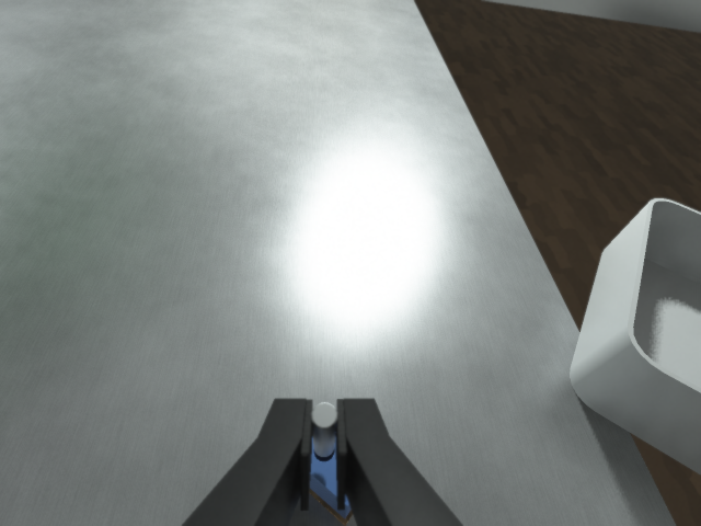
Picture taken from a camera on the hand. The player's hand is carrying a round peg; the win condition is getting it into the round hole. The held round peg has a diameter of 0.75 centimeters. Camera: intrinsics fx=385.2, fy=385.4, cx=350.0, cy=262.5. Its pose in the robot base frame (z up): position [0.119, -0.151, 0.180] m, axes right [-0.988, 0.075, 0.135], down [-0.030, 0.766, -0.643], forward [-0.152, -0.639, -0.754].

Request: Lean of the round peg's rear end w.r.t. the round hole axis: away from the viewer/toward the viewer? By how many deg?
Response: toward, 6°
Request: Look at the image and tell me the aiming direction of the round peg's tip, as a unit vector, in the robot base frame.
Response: [-0.08, -0.04, -1.00]
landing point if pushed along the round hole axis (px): (324, 453)
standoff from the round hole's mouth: 7.7 mm
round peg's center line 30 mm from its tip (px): (324, 422)
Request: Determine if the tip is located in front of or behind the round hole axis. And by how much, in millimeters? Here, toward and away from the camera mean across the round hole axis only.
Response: in front, 0.9 mm
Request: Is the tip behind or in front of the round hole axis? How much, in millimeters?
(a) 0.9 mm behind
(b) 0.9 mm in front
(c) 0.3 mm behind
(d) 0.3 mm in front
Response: b
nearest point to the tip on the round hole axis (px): (324, 443)
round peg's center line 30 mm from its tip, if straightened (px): (324, 411)
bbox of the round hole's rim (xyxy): [313, 439, 334, 461]
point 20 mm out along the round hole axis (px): (324, 430)
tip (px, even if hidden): (324, 445)
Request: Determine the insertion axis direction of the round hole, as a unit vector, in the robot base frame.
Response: [-0.08, 0.07, -1.00]
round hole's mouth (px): (324, 450)
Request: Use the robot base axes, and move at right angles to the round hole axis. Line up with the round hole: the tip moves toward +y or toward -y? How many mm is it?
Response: -y, 0.9 mm
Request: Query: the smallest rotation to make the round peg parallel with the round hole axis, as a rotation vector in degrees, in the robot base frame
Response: [6, 0, 0]
